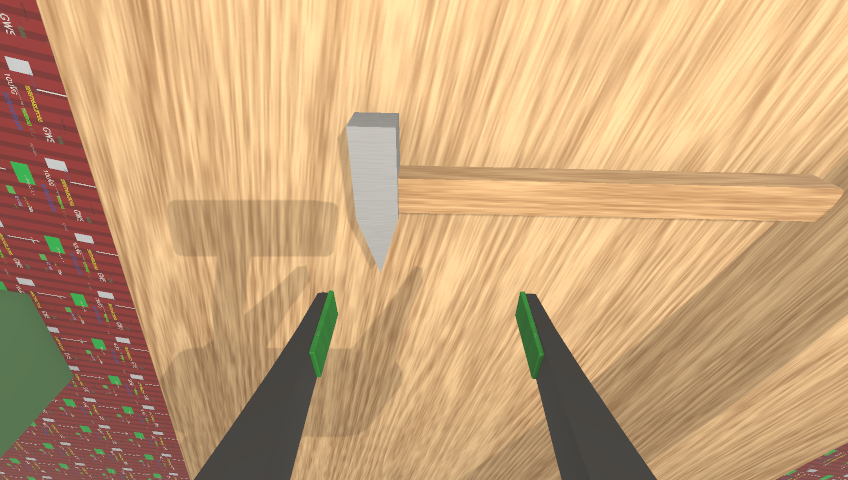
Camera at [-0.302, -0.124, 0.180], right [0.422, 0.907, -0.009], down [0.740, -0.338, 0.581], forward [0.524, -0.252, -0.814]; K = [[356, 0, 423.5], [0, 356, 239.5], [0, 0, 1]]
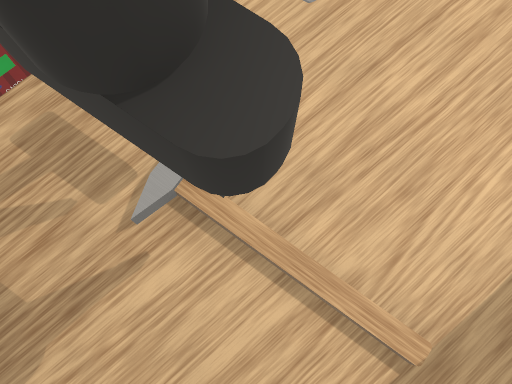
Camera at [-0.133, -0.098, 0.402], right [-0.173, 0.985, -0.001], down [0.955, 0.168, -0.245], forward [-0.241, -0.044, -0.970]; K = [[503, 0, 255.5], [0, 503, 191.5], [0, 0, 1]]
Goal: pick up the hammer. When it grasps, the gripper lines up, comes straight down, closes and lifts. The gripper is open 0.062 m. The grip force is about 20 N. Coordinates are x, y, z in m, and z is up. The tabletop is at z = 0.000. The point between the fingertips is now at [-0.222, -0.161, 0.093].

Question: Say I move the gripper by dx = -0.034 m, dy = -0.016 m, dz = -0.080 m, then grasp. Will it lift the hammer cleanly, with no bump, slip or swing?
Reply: Yes.
